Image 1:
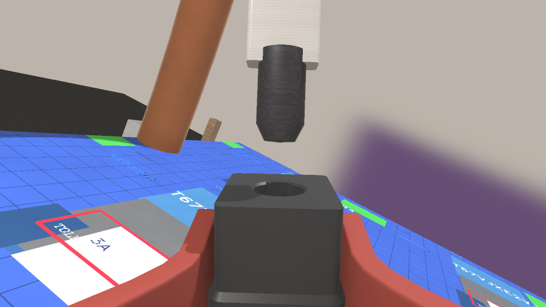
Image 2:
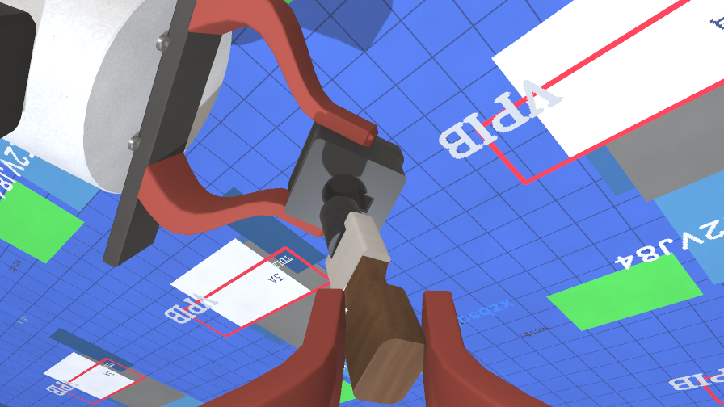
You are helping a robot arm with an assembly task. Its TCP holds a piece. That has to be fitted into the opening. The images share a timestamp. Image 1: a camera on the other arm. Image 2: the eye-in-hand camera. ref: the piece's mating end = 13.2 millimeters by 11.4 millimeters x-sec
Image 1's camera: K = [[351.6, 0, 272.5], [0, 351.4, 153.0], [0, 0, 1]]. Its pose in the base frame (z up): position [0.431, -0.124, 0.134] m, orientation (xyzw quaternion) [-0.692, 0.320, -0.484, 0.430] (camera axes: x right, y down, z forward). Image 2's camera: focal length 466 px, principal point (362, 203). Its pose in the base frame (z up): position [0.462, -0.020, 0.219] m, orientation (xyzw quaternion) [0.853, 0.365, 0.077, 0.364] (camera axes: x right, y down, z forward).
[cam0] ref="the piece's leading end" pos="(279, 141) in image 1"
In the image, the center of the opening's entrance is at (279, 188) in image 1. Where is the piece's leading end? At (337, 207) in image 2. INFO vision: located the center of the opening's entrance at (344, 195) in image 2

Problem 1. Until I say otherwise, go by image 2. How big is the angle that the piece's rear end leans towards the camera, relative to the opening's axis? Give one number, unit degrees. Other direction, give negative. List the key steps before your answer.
Tip at (337, 207)
50 mm back along its center line: (378, 330)
If it were straight, that would be at (331, 314)
The difference has a component of 18.7 px further from the camera
At about 4.31 px/mm, that's 18.7 / 4.31 = 4.3 mm
Its rear end leans asin(4.3 / 50) = 5° that way, so its tip points nearer to the camera
So: -5
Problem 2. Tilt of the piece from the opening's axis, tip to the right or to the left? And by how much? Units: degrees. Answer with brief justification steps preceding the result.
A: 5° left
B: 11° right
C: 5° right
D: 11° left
Tip at (337, 207)
50 mm back along its center line: (378, 330)
If it were straight, that would be at (331, 314)
The difference has a component of 48.6 px to the right
At about 5.25 px/mm, that's 48.6 / 5.25 = 9.3 mm
Its rear end leans asin(9.3 / 50) = 11° that way, so its tip points to the left
So: D
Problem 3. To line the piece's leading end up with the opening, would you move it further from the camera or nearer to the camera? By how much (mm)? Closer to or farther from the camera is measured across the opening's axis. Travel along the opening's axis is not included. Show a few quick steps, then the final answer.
Image 2: tip at (337, 207), opening at (344, 195)
Image 1: tip at (279, 141), opening at (279, 188)
Let g be the gap along the axis, d the offset away from image 2's camera, and s the offset to the right in image 2
s ≈ -2.0 mm
In image 2 it looks 3.6 mm out along the axis: 0.37 g + 0.93 d + 0.02 s = 3.6
In image 1 it looks 11.0 mm out along the axis: 0.96 g + 0.1 d + 0.25 s = 11.0
Solving: g = 12.1 mm, d = -0.9 mm
So: 0.9 mm further
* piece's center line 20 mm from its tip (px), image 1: (282, 56)
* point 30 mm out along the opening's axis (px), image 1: (282, 63)
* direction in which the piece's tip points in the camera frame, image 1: [-0.04, 1.00, -0.04]
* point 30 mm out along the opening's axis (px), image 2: (343, 239)
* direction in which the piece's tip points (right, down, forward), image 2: [-0.20, -0.47, 0.86]
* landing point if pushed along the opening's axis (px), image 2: (338, 192)
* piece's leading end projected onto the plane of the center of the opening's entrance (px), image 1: (278, 190)
